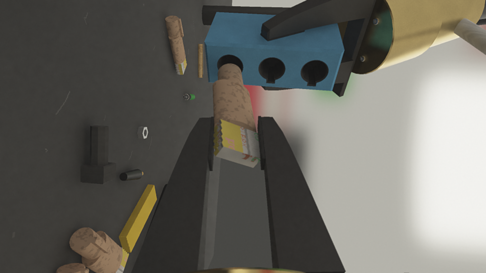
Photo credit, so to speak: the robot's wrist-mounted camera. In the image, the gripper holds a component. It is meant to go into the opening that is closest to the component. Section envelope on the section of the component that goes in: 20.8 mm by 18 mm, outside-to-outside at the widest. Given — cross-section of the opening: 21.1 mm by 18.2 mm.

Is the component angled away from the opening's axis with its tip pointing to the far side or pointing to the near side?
far side
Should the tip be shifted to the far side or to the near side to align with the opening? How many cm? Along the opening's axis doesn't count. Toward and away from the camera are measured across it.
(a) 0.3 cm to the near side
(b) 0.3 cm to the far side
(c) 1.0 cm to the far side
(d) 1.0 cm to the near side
a
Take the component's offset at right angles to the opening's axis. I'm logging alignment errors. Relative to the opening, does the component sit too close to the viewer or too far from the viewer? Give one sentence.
It sits too far from the viewer.
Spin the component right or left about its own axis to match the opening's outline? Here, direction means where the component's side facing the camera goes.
left
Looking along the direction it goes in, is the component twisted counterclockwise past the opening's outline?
No.
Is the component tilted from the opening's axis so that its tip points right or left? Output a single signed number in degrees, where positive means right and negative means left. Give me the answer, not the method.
-11.3
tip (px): [229, 73]
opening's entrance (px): [230, 66]
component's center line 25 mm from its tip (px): [231, 93]
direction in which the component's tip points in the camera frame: [-0.09, -0.72, 0.69]
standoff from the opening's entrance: 0.5 cm
